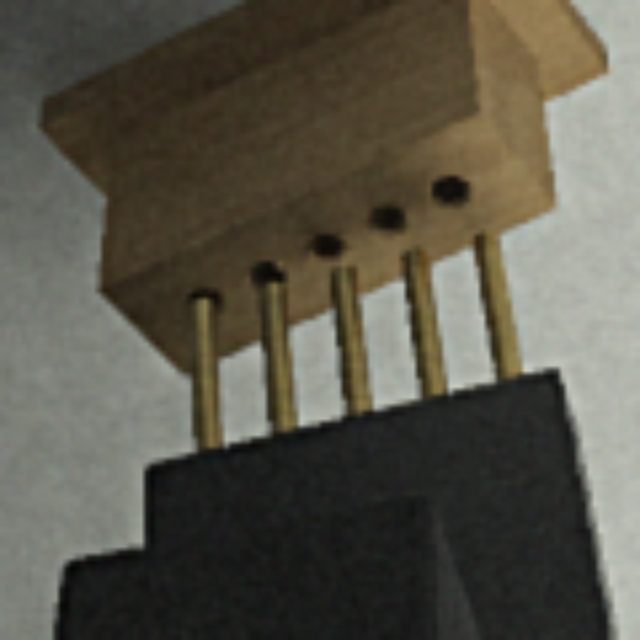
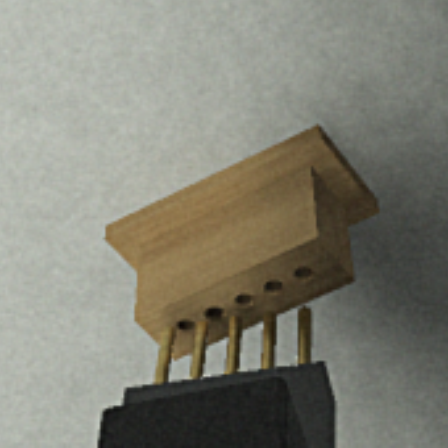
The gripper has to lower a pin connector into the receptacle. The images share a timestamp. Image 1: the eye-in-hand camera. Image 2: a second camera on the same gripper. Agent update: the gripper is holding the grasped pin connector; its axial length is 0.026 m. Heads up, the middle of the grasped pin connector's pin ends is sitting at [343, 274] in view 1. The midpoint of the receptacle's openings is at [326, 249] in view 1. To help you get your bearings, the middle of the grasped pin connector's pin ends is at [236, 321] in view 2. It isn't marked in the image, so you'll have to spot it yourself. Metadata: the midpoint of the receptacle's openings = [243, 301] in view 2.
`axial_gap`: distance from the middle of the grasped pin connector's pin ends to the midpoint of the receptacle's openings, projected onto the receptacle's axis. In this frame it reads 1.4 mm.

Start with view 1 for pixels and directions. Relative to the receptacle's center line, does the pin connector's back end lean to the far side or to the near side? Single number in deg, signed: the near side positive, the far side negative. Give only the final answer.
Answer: -6.9
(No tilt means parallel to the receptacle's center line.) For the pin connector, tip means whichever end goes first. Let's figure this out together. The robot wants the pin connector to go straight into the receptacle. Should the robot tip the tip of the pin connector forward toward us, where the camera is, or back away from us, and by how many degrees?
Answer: Back away from us, 6.9 degrees.
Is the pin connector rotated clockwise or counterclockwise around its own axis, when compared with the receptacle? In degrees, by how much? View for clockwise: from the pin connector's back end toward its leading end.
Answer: Clockwise, 18.2°
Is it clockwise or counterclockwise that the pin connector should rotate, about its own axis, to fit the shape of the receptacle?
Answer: Counterclockwise
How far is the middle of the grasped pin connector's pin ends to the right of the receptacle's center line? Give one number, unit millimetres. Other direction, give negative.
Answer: 0.6
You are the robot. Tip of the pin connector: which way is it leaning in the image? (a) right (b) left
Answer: b
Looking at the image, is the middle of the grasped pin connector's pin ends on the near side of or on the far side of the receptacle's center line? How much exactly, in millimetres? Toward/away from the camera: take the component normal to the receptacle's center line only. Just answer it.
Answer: Near side, 0.4 mm
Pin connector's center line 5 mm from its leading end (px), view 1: [358, 411]
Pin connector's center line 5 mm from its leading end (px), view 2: [231, 378]
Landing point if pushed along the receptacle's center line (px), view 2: [235, 304]
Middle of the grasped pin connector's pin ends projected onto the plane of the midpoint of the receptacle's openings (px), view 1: [342, 241]
